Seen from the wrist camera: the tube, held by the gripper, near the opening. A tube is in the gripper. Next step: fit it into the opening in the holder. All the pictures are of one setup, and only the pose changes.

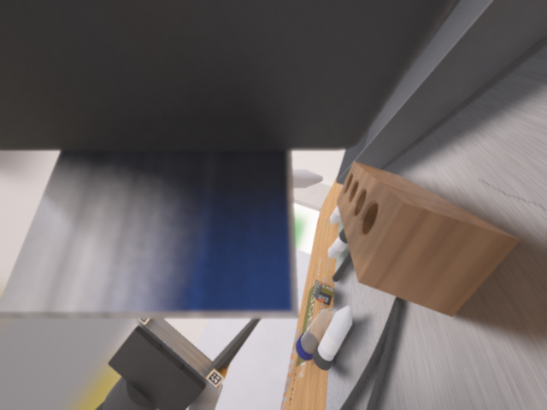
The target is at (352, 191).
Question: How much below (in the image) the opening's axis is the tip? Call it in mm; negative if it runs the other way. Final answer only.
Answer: -2
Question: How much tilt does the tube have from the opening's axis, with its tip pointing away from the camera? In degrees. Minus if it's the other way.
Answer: 9
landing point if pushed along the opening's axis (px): (355, 189)

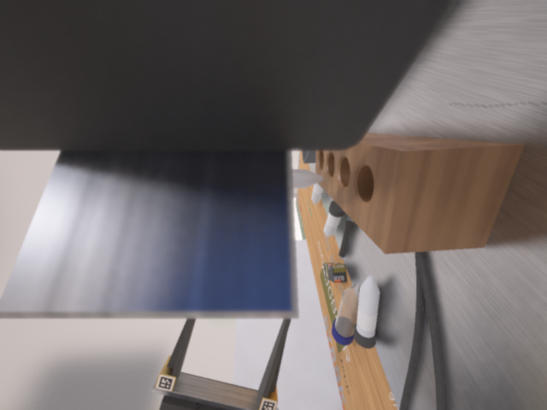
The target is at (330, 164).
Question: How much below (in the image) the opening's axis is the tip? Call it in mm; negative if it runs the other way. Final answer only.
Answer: 9
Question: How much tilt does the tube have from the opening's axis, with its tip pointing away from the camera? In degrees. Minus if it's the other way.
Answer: -1
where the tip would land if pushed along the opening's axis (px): (328, 178)

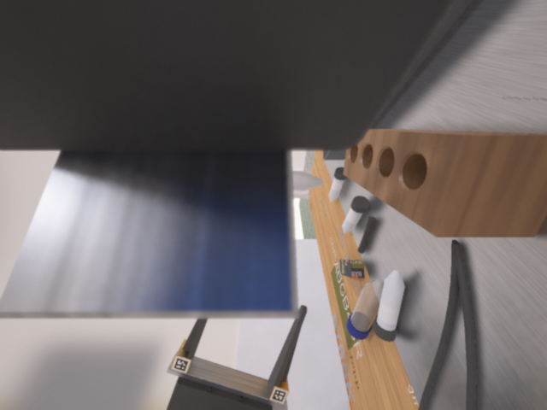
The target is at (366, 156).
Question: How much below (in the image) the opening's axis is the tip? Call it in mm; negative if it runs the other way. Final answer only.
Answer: 17
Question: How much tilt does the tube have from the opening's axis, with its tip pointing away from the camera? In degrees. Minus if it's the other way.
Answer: -3
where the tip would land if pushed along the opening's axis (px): (365, 182)

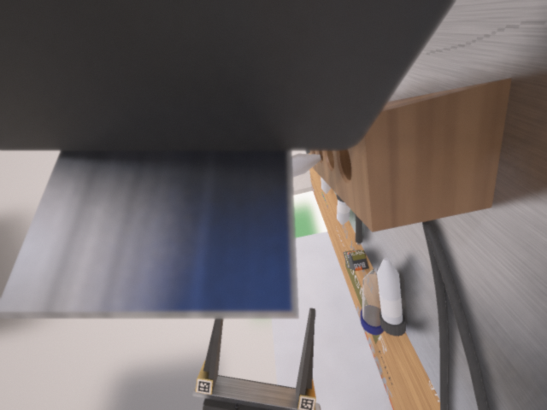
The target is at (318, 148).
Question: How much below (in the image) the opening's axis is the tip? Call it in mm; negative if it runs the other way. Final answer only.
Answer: 5
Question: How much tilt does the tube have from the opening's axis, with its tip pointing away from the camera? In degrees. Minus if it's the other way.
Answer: -12
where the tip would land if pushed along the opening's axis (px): (321, 156)
